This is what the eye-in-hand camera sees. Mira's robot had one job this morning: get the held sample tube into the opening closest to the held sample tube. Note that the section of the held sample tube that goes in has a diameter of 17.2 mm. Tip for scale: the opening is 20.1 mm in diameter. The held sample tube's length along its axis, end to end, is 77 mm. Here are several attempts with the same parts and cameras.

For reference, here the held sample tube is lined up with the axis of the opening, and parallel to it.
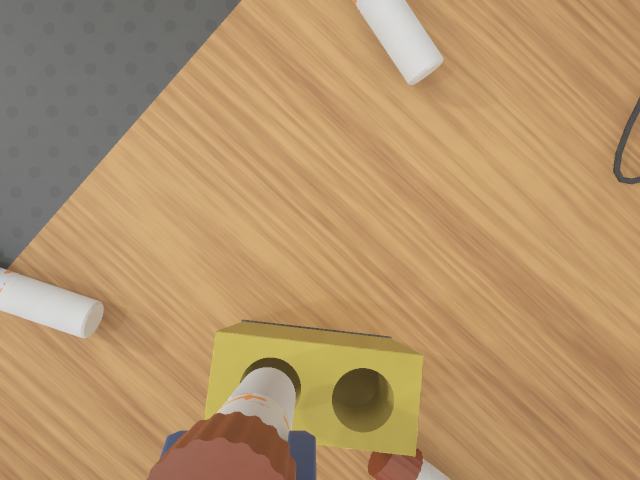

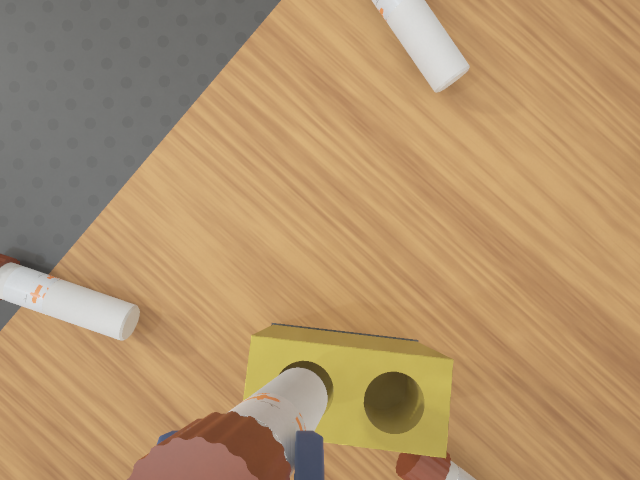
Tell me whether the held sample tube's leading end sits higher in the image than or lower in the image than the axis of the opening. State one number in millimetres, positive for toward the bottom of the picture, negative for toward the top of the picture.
-1.8
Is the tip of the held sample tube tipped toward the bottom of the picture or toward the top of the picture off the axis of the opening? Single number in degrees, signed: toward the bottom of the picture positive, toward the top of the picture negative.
0
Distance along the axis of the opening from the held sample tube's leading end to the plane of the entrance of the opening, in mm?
Hard to tell from nearly end-on: probably 13 to 30 mm. A look from the side would help.

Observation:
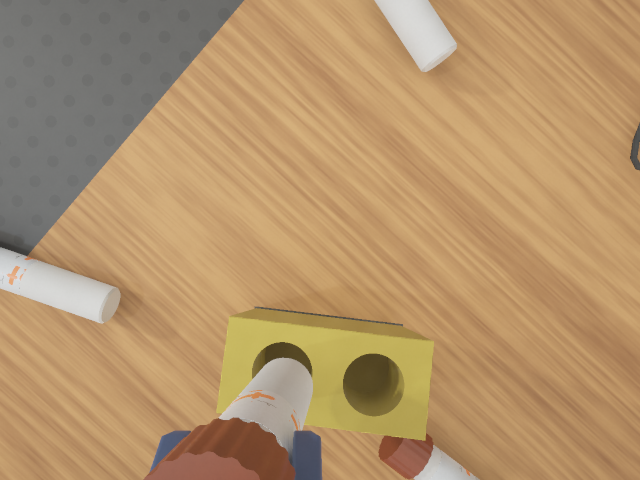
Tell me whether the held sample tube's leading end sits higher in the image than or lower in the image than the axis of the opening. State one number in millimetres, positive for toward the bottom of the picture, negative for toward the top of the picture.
+1.4
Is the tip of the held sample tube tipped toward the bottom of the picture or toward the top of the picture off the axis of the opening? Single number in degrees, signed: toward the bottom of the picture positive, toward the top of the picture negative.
-2
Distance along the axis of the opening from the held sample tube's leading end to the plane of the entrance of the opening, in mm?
Hard to tell from nearly end-on: probably 9 to 25 mm. A look from the side would help.

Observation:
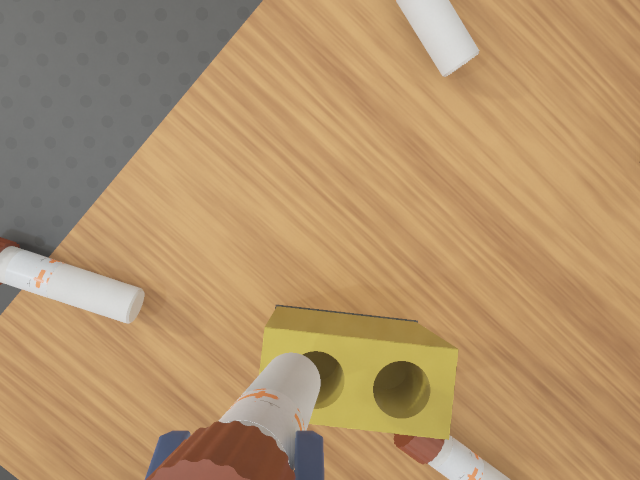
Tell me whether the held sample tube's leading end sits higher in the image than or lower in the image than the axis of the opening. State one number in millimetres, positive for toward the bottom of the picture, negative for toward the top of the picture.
-6.0
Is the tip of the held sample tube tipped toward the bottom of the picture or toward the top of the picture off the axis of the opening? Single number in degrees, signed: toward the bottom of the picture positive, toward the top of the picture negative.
0
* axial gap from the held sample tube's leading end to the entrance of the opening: 22.6 mm

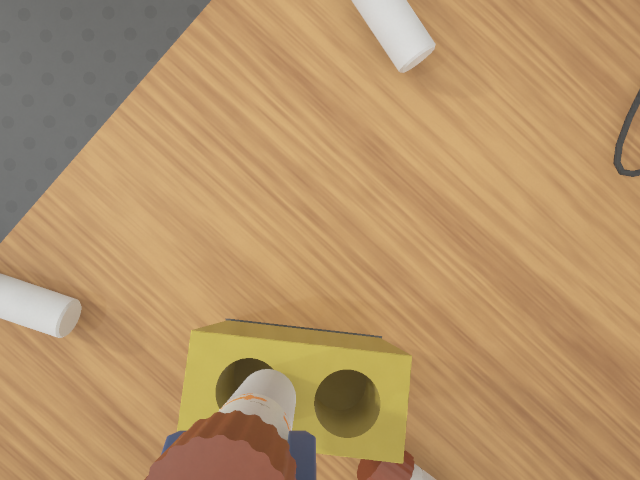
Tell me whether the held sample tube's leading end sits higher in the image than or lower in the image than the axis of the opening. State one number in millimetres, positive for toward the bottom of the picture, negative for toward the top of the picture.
+1.5
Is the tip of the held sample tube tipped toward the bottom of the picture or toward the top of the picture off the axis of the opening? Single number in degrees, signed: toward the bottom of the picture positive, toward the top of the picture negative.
+1
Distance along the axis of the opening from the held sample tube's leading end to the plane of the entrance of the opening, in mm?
Hard to tell from nearly end-on: probably 0 to 13 mm. A look from the side would help.

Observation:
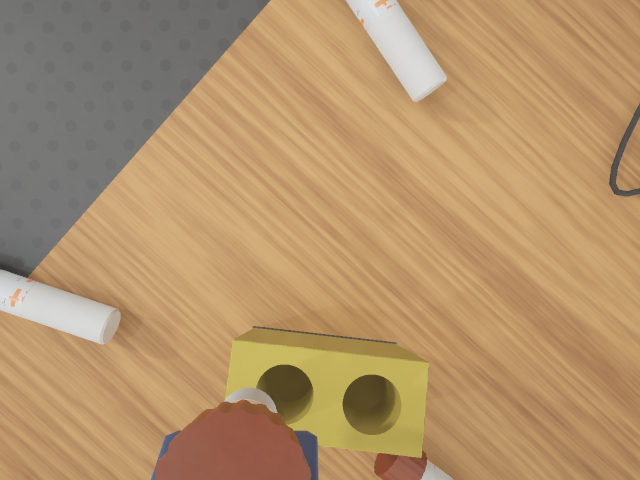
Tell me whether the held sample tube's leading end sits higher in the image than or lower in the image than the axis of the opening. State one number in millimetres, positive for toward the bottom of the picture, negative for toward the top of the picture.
+2.5
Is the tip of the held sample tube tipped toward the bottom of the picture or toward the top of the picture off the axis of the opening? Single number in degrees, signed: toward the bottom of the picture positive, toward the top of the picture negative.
+7
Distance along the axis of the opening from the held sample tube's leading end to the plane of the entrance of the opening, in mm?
Hard to tell from nearly end-on: probably 16 to 34 mm. A look from the side would help.

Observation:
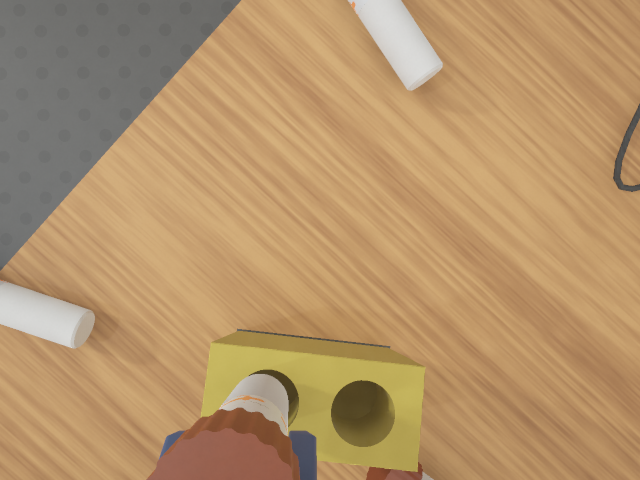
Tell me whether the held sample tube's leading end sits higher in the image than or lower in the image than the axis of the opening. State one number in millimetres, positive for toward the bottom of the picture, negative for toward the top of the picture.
-1.1
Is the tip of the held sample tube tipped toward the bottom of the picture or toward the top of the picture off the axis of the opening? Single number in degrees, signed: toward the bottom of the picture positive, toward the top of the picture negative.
+1
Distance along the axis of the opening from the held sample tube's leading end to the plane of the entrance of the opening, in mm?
Hard to tell from nearly end-on: probably 2 to 18 mm. A look from the side would help.

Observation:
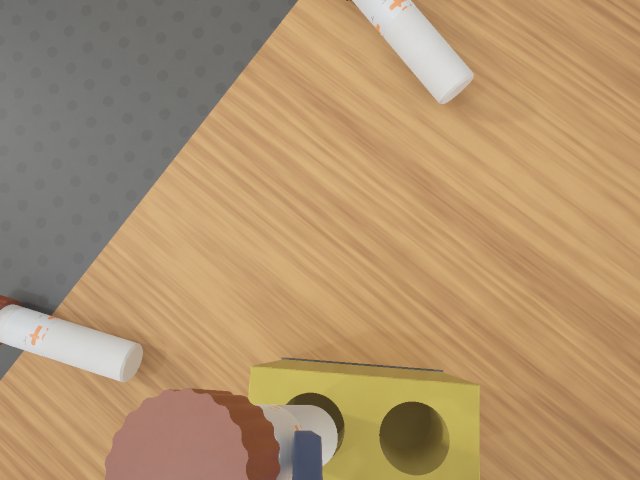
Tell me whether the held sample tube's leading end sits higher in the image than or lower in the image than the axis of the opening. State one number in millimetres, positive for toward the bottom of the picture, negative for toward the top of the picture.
+1.8
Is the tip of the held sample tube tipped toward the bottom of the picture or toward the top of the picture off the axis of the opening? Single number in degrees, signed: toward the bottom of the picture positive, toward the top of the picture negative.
+7
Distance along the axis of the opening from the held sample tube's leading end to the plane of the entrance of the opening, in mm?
Hard to tell from nearly end-on: probably 0 to 15 mm. A look from the side would help.
